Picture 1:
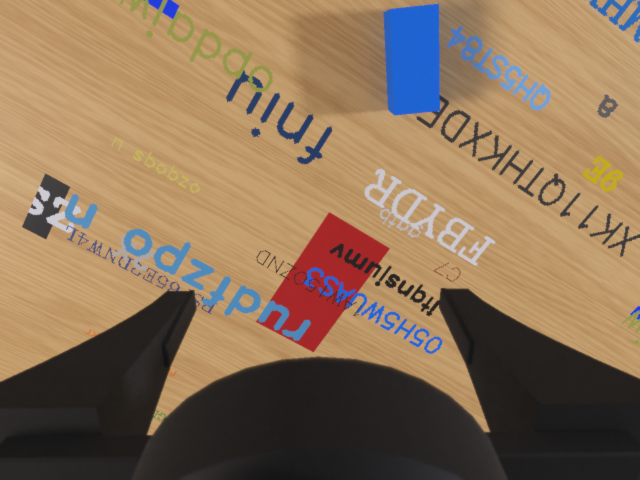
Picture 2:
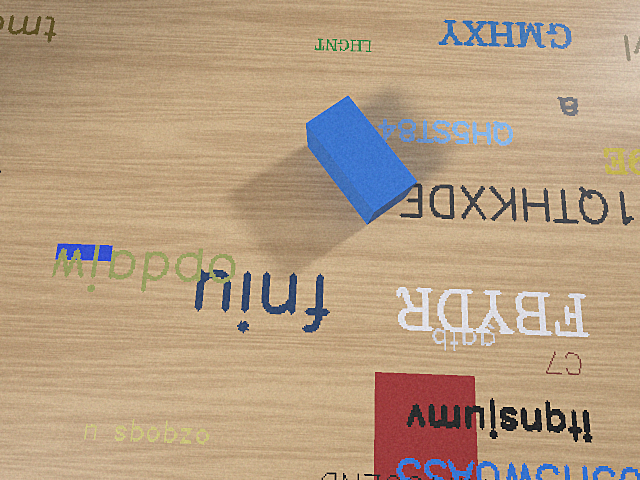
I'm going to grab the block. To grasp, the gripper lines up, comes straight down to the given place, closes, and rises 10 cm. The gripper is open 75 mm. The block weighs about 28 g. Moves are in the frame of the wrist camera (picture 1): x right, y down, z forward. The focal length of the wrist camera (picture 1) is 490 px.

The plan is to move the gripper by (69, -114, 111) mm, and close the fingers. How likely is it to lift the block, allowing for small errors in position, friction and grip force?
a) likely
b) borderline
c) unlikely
a

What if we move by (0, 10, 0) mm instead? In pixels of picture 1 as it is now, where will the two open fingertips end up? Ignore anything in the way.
(195, 330) and (439, 328)

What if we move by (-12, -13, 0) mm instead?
(156, 257) and (399, 255)

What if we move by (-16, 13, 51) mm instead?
(187, 317) and (370, 315)

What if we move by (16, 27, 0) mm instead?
(248, 386) and (492, 384)
